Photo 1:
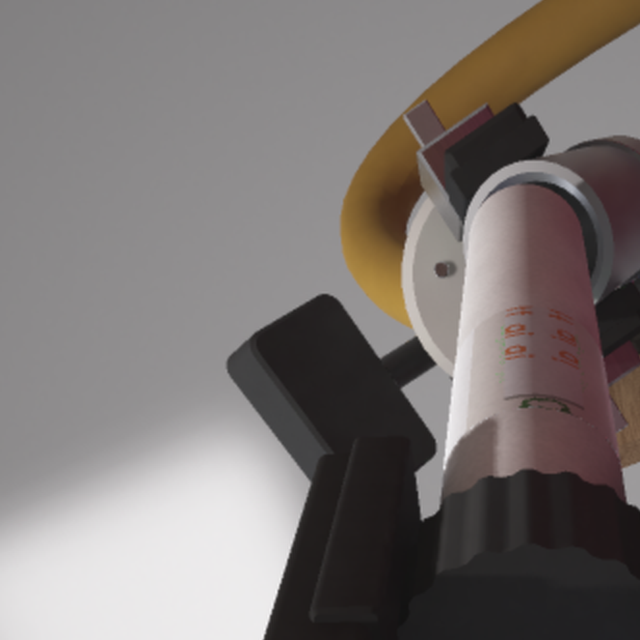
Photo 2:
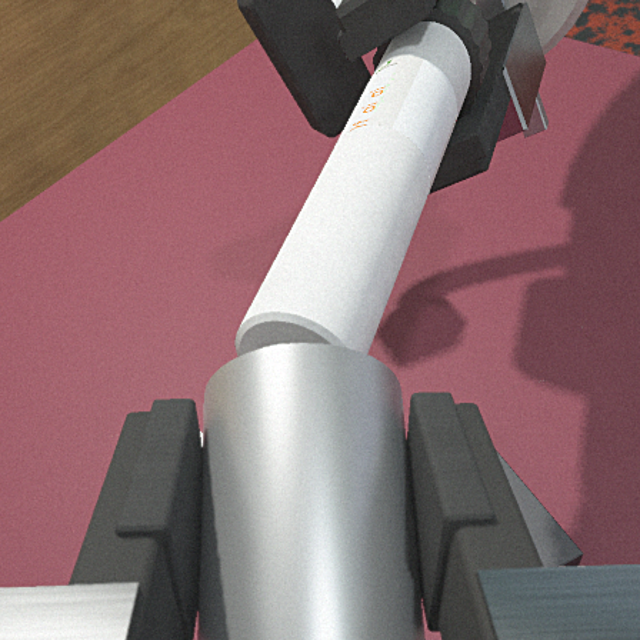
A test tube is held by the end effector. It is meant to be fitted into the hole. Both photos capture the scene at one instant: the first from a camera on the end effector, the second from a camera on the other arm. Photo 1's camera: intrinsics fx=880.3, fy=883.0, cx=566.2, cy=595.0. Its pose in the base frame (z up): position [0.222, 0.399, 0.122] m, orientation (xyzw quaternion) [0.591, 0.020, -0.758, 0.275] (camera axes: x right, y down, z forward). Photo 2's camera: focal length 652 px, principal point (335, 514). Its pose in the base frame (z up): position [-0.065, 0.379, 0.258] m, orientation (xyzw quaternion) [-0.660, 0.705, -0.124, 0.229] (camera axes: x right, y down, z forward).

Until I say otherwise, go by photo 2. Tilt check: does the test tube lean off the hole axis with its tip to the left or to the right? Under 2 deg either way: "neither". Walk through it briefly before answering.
Tip at (293, 366)
50 mm back along its center line: (364, 209)
If it were straight, that would be at (288, 170)
The difference has a component of 76.3 px to the right
At about 4.48 px/mm, that's 76.3 / 4.48 = 17.0 mm
Its rear end leans asin(17.0 / 50) = 20° that way, so its tip points to the left
Answer: left
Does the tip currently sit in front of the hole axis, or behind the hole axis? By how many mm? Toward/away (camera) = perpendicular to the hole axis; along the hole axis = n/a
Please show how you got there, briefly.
Photo 2: tip at (293, 366), hole at (303, 401)
Photo 1: tip at (526, 243), hole at (536, 248)
Let g be the gap along the axis, d the offset away from photo 2's camera, and s the offset to the right in photo 2
s ≈ -1.6 mm
In photo 2 it looks 6.7 mm out along the axis: 0.86 g - 0.51 d = 6.7
In photo 1 it looks 1.6 mm out along the axis: 0.34 g - 0.93 d - 0.15 s = 1.6
Solving: g = 8.8 mm, d = 1.8 mm
Answer: behind, 1.8 mm
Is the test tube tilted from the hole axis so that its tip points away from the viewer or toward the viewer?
toward
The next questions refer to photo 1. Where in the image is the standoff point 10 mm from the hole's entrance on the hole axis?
(522, 255)
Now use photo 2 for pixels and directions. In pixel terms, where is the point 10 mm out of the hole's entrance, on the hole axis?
(302, 355)
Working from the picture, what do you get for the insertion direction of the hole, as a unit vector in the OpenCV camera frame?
[0.05, 0.93, -0.35]
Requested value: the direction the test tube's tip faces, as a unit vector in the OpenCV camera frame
[-0.29, 0.82, -0.48]
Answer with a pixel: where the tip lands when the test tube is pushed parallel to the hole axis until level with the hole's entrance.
(295, 406)
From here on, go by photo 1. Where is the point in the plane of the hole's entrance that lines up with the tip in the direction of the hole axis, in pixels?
(538, 237)
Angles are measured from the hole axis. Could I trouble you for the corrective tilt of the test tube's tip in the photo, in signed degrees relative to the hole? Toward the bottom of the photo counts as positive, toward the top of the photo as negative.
+18°
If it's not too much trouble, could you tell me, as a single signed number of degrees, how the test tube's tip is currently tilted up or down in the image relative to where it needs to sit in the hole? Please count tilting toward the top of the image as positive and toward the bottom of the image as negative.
+18°
